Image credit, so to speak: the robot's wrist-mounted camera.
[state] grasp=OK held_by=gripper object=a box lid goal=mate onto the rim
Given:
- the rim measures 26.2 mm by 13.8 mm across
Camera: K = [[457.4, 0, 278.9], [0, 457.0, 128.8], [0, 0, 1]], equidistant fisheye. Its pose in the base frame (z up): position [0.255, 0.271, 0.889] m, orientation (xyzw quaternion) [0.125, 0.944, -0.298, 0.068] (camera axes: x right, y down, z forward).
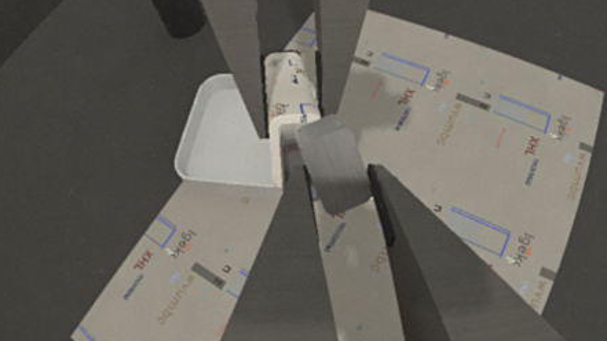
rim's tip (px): (300, 171)
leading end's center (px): (329, 156)
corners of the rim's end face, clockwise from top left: (279, 140), (319, 137), (320, 201), (283, 204)
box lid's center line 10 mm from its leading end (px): (336, 169)
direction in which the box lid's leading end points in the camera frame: [-0.12, -0.39, 0.91]
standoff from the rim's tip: 1.2 mm
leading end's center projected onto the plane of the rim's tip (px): (329, 154)
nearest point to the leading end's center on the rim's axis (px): (301, 173)

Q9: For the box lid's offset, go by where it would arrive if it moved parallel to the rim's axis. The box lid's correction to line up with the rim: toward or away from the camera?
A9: Away

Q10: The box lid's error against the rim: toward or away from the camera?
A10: Toward

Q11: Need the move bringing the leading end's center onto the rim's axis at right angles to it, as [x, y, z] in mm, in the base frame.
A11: [11.4, 1.7, -3.2]

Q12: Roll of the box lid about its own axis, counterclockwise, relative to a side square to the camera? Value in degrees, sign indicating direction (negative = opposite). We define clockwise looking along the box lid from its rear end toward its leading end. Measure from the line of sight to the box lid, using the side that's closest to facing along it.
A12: -5

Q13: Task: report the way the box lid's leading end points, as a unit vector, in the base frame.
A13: [0.06, -0.86, -0.51]

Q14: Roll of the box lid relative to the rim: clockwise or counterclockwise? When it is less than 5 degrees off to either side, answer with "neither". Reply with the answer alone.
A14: counterclockwise

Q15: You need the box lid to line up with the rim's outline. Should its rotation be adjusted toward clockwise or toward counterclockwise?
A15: It should be adjusted toward clockwise.

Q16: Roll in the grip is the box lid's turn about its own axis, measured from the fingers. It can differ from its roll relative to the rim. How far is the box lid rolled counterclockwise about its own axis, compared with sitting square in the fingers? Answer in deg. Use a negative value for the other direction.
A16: 23

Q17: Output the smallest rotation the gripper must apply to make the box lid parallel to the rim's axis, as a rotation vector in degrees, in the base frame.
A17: [1, 2, -4]

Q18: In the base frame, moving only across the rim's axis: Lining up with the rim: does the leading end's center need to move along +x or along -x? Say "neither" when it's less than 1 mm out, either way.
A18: +x
